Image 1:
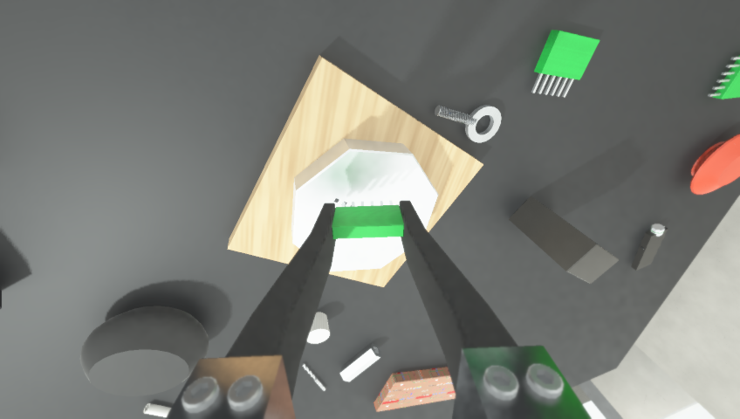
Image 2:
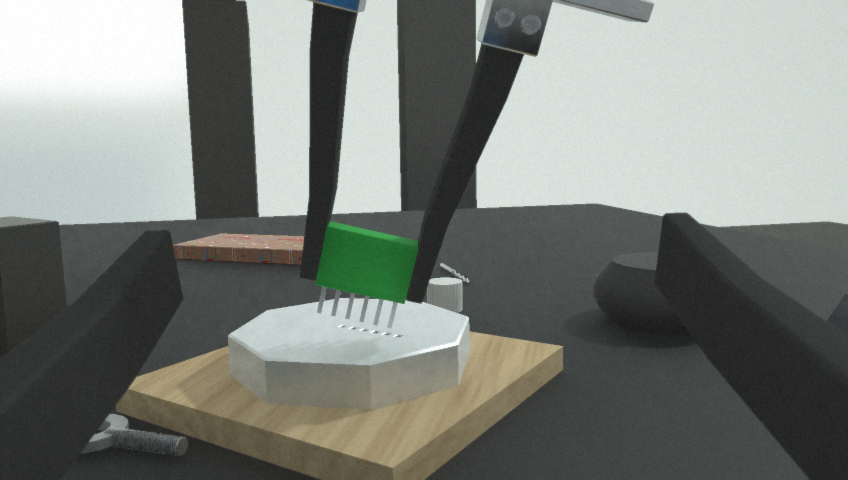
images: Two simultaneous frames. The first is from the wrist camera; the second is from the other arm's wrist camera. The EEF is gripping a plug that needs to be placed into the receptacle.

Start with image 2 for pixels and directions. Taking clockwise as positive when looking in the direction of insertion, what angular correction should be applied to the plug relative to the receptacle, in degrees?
33.6°
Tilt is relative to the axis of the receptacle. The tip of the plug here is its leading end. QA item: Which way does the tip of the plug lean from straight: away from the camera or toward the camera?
The tip leans 11.7° away from the camera.
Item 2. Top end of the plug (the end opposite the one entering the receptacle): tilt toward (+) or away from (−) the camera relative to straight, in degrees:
11.7°
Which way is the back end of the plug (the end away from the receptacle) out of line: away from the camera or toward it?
Toward it
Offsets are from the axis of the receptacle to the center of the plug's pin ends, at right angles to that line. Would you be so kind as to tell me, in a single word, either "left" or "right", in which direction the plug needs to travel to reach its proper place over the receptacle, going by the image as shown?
right
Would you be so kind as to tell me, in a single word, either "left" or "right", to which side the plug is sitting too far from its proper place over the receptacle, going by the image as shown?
left
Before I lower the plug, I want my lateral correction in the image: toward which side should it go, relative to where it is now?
The right.
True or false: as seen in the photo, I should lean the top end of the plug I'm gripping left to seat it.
True
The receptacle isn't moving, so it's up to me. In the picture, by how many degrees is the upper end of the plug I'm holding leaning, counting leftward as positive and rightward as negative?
-13.1°
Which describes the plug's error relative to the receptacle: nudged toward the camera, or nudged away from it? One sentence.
It's nudged toward the camera.
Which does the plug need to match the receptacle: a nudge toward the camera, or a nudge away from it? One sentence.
It needs a nudge away from the camera.
